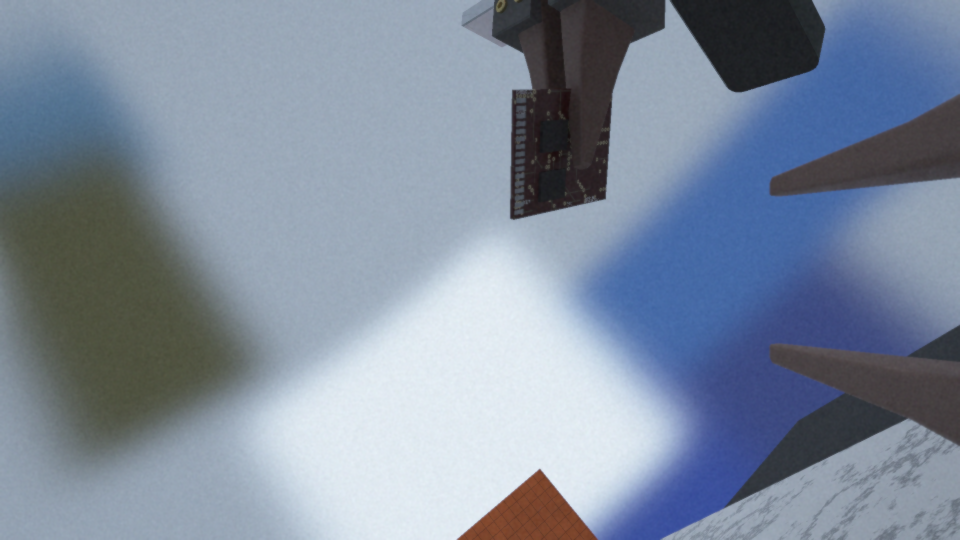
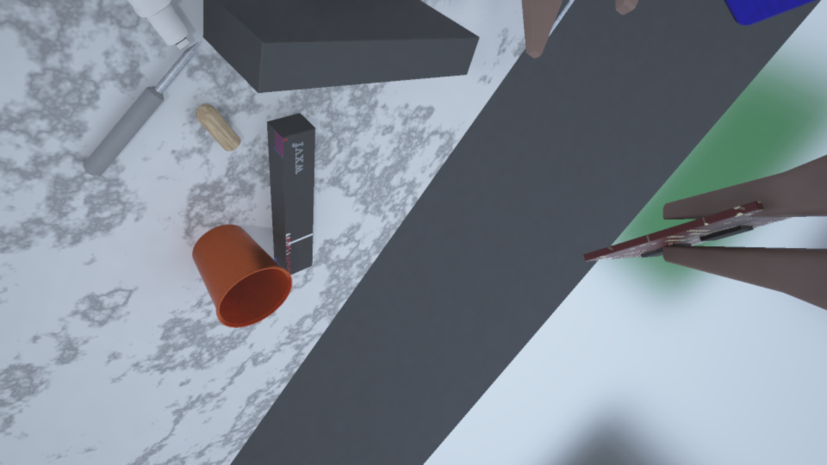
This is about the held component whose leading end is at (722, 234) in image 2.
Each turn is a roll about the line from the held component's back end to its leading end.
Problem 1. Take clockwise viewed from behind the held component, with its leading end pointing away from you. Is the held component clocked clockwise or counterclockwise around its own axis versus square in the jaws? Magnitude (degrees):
Counterclockwise, 18°
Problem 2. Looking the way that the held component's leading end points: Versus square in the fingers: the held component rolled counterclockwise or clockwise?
Counterclockwise
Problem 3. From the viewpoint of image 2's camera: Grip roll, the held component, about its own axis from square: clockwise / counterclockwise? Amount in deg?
Counterclockwise, 18°
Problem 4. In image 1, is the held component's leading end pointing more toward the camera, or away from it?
Toward
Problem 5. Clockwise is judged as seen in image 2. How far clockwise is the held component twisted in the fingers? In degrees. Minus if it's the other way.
-18
